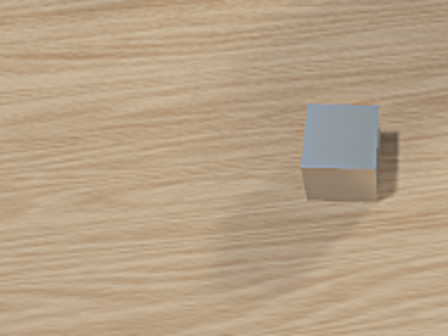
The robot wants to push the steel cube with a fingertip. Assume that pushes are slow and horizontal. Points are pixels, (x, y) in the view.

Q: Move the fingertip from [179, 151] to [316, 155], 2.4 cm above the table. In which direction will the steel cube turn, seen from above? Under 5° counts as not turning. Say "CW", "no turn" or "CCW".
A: CCW
